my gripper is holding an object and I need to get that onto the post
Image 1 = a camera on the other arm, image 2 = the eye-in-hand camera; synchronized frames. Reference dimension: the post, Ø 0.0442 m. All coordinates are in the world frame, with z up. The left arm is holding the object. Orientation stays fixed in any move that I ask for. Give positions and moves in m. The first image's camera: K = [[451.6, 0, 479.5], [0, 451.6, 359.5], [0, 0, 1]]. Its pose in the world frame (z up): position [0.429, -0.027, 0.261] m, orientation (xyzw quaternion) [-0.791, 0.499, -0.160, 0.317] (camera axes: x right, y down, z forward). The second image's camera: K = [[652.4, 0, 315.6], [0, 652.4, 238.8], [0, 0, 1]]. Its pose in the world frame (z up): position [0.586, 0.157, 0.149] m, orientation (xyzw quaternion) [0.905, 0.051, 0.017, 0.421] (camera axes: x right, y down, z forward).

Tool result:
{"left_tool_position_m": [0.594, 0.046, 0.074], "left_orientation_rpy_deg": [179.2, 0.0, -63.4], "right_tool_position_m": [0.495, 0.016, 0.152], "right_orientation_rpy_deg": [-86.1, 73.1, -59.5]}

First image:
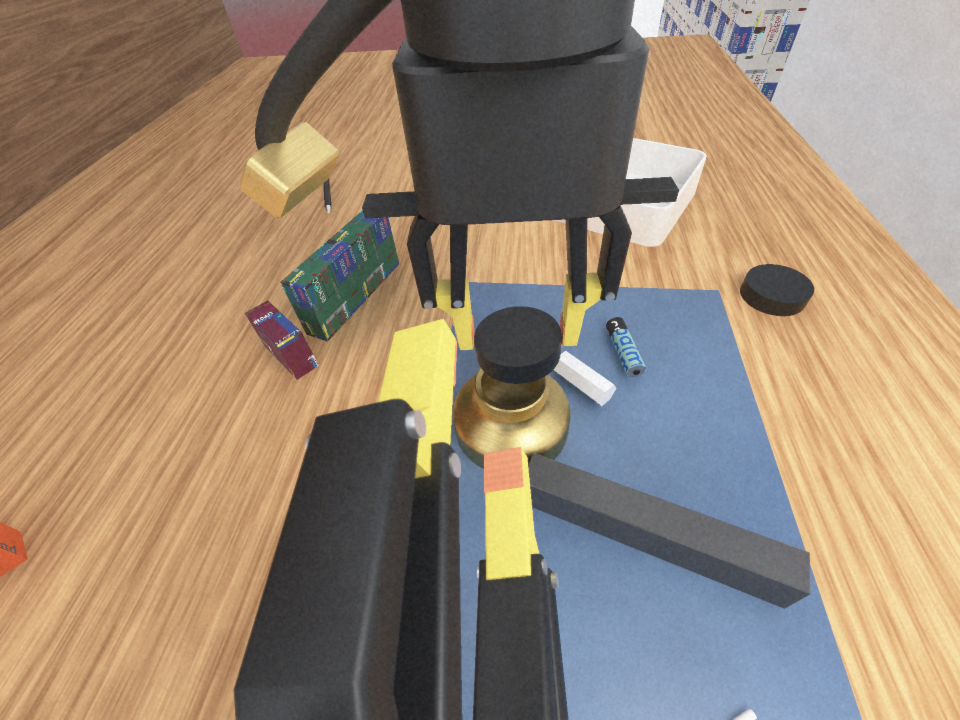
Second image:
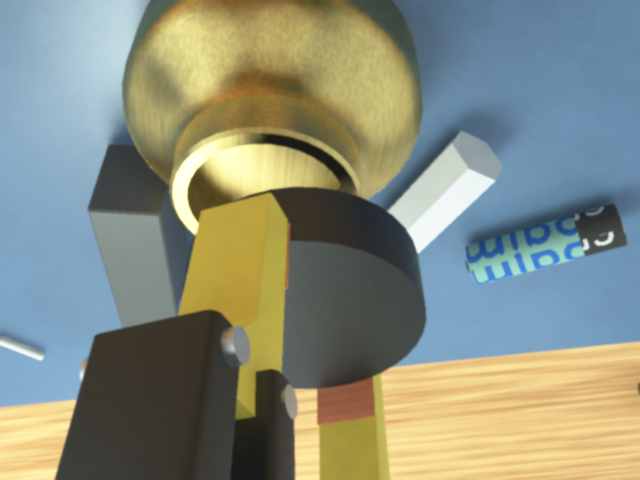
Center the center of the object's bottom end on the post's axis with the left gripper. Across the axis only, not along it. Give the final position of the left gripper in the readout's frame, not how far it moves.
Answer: [0.585, 0.047, 0.074]
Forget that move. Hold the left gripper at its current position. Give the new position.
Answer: [0.594, 0.046, 0.074]
